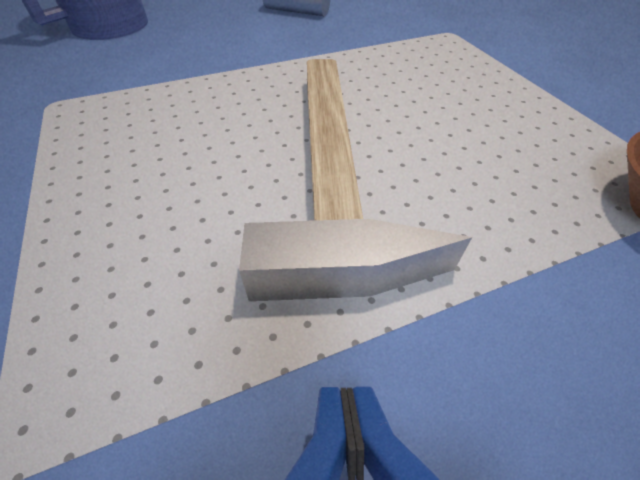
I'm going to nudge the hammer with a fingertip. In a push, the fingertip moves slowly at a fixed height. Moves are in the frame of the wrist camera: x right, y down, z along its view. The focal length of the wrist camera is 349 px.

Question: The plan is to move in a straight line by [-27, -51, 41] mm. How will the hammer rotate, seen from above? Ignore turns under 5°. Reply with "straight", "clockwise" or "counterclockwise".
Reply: clockwise
